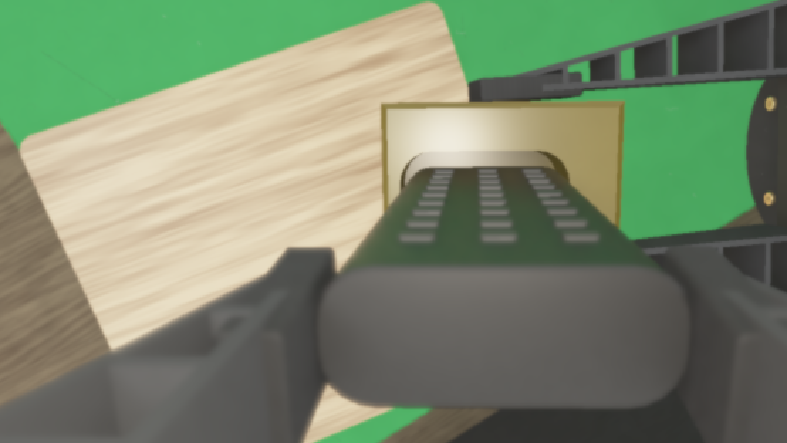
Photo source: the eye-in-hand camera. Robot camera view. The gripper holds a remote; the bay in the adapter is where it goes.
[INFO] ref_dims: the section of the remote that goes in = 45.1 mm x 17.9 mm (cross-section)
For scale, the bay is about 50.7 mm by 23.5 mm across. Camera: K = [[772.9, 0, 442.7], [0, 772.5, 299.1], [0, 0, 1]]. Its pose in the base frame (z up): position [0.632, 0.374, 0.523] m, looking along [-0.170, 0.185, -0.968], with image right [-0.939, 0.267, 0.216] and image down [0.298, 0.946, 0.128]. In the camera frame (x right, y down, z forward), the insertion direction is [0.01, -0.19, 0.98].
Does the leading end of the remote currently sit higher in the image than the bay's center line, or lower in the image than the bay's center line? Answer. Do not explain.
lower
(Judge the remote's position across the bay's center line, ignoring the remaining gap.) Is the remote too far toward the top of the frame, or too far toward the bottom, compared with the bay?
Too far toward the bottom
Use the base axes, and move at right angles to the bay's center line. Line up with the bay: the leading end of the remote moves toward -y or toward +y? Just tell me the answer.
-y
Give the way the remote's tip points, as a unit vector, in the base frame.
[-0.28, -0.05, -0.96]
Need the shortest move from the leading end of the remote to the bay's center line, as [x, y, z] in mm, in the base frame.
[-0.4, -1.4, 0.1]
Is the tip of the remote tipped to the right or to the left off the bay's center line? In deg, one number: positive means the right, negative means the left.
1.9
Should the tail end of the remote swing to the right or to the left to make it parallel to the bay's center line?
right
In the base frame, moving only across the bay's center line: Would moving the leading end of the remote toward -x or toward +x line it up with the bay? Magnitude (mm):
-x, 0.4 mm
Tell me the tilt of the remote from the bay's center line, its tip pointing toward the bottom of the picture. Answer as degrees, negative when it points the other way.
-3.6
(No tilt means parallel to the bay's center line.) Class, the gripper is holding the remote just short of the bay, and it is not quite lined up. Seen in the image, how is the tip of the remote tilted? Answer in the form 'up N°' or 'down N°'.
up 3.6°
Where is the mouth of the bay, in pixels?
(484, 190)
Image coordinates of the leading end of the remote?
(486, 198)
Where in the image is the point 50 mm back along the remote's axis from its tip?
(489, 227)
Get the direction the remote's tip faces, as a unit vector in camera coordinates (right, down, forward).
[0.04, -0.26, 0.97]
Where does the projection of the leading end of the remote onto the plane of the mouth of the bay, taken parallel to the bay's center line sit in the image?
(484, 195)
